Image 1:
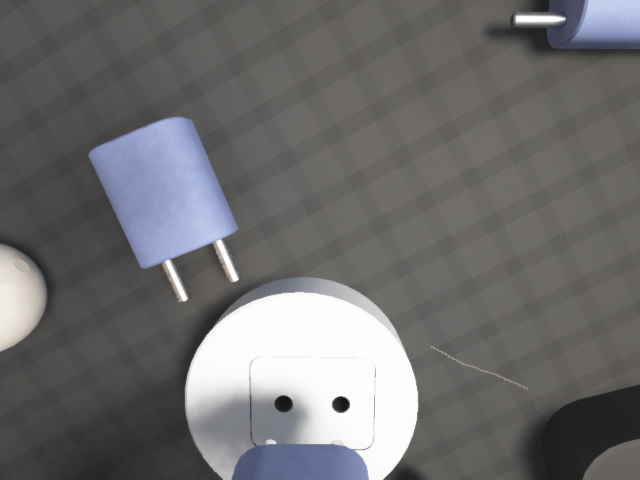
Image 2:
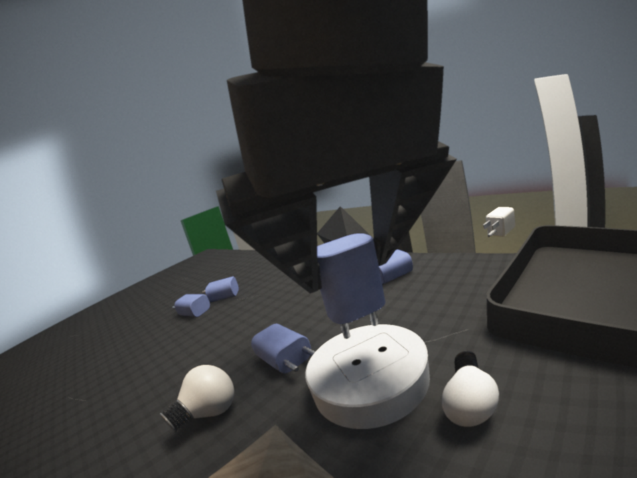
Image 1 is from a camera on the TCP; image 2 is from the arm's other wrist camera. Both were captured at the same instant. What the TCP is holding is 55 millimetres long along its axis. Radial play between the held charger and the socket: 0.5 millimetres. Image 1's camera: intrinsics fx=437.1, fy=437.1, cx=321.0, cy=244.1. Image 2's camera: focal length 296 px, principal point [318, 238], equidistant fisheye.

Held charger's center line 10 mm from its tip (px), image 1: [302, 469]
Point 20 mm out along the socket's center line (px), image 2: [363, 330]
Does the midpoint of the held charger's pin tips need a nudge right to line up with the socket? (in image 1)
Yes
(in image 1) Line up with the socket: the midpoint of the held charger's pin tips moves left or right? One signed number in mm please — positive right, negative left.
1.4
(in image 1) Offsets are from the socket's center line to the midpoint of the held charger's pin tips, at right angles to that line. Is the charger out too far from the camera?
Yes
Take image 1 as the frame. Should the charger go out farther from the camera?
No
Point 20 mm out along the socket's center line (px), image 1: [309, 440]
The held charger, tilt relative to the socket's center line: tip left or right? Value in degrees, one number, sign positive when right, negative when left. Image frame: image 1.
-1
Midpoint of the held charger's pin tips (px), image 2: [361, 331]
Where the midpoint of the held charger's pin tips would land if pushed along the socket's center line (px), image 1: [307, 406]
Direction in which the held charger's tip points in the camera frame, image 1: [0.00, -0.16, 0.99]
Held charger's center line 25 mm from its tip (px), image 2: [353, 294]
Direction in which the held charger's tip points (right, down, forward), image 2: [0.25, 0.94, 0.24]
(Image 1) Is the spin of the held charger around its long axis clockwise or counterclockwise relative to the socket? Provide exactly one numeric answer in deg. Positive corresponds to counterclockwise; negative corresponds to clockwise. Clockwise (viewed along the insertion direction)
0
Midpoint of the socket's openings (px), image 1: [312, 404]
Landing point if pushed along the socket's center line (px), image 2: [368, 357]
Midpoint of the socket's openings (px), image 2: [369, 355]
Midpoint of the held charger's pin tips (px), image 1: [304, 445]
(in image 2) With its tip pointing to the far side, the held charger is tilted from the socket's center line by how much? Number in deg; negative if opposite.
0
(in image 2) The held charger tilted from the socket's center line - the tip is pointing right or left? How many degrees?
1 degree left
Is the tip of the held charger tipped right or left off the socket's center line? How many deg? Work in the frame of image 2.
1 degree left
